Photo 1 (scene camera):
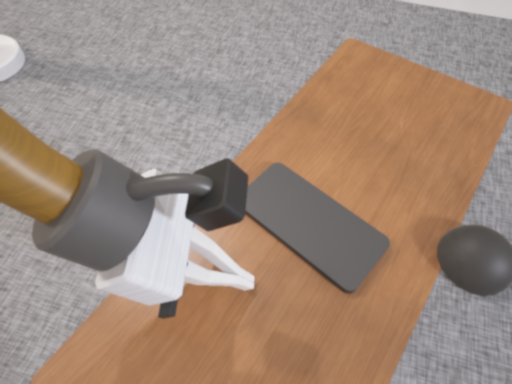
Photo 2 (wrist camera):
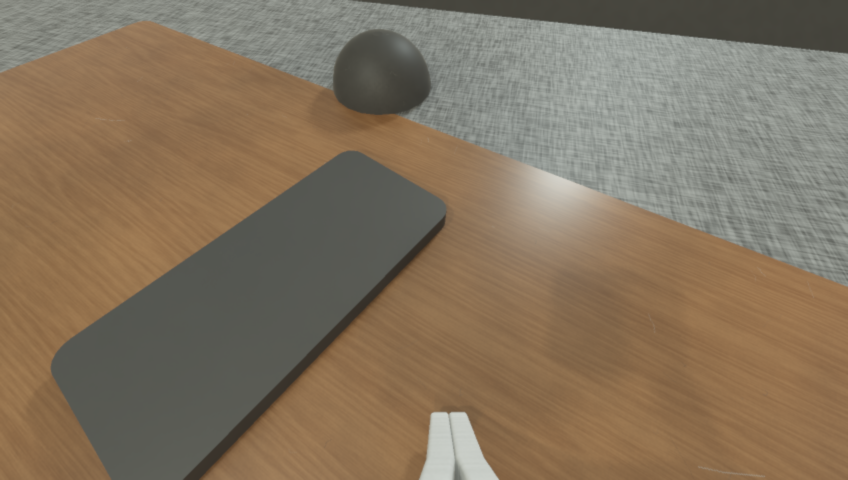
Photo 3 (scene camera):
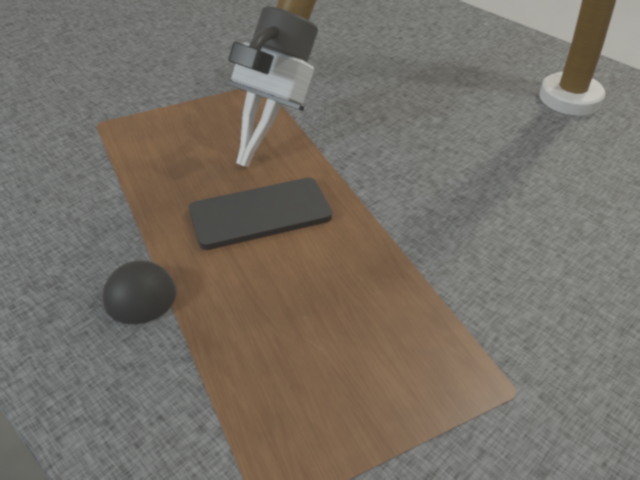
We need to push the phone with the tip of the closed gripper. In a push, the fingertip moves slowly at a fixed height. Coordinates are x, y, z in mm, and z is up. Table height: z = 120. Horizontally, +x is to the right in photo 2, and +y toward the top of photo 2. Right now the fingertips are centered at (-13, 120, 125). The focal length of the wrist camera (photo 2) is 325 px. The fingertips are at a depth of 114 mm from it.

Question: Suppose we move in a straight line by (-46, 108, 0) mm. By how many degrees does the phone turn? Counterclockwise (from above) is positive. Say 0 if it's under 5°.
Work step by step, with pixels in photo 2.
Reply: The push goes from (448, 429) to (355, 199).
In photo 2, it goes mostly up.
The center of mass is at (284, 275).
The push's line passes right of the center of mass.
Pushing up, right of the center of mass, turns it counterclockwise.
Answer: 31
